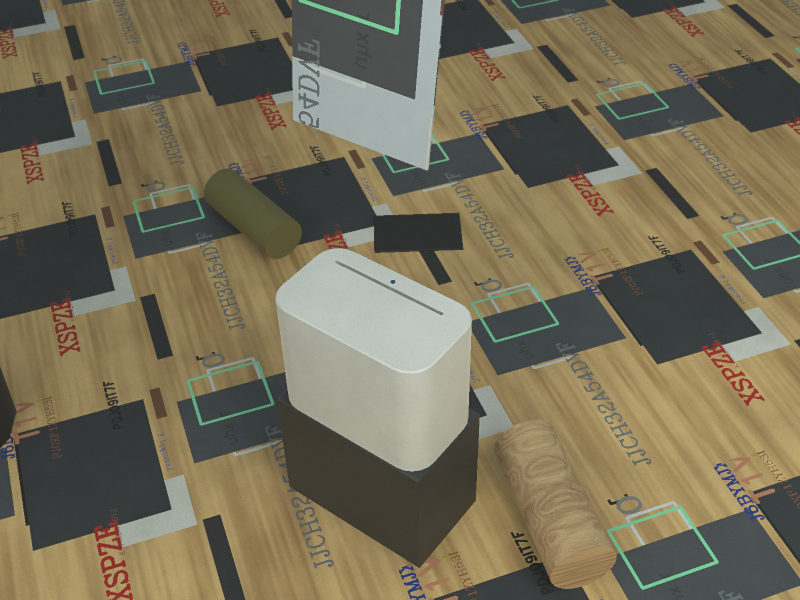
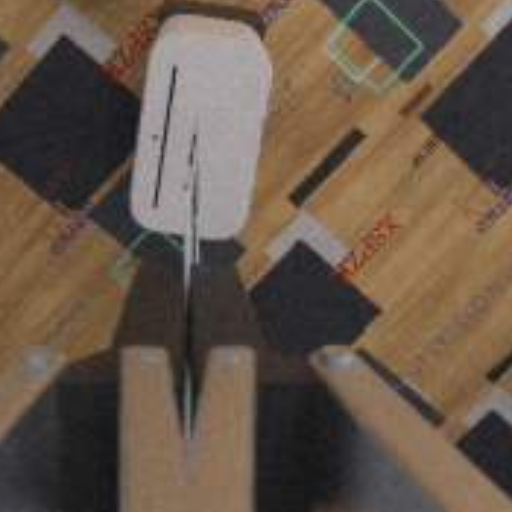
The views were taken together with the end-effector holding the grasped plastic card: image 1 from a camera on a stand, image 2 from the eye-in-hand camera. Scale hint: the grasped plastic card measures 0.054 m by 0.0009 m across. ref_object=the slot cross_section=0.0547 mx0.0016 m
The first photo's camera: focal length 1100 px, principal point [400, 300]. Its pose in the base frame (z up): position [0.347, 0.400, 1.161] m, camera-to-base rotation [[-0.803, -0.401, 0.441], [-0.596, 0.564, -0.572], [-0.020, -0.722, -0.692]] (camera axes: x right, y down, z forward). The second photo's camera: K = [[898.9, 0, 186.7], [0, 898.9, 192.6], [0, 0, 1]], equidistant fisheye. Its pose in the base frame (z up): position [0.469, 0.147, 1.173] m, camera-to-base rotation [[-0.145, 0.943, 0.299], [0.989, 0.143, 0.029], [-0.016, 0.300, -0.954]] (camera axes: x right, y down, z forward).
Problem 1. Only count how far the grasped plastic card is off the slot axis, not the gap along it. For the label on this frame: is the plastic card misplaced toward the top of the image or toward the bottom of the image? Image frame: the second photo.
Bottom

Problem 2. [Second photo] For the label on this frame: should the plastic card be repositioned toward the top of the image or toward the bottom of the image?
Top

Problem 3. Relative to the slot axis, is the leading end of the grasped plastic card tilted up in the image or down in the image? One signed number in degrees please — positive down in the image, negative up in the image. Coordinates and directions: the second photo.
+4

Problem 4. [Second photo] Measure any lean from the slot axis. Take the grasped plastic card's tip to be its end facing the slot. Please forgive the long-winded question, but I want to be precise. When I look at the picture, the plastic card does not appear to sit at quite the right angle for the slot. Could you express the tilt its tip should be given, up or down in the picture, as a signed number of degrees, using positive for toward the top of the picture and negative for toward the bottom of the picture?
+4°

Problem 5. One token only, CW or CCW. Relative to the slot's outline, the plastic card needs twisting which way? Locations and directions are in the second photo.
CW

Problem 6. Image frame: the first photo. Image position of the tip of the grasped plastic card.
[359, 144]

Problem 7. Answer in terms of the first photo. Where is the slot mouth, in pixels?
[387, 287]

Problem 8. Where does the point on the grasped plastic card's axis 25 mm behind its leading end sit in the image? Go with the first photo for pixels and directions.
[361, 84]

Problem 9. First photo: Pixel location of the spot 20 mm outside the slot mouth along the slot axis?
[386, 249]

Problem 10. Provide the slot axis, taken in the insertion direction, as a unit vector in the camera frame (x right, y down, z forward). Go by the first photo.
[0.02, 0.72, 0.69]

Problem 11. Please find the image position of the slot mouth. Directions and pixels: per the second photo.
[164, 138]

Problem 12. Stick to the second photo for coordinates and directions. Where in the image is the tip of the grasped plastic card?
[197, 213]

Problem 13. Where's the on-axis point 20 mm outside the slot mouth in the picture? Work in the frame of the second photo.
[162, 153]

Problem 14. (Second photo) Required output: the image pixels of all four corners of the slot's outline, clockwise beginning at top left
[172, 67], [177, 67], [156, 207], [152, 207]

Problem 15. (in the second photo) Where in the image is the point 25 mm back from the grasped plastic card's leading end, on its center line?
[195, 237]

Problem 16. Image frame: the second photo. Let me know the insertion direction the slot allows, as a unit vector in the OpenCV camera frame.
[0.02, -0.30, 0.95]

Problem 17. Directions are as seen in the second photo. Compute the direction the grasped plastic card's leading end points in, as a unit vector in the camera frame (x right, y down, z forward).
[0.04, -0.23, 0.97]

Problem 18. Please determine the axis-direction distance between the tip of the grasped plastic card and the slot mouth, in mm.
77.7

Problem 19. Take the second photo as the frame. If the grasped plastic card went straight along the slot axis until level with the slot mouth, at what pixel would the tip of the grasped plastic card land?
[198, 144]

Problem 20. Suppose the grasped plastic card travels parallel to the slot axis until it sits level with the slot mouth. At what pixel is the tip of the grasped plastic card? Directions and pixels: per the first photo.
[368, 304]
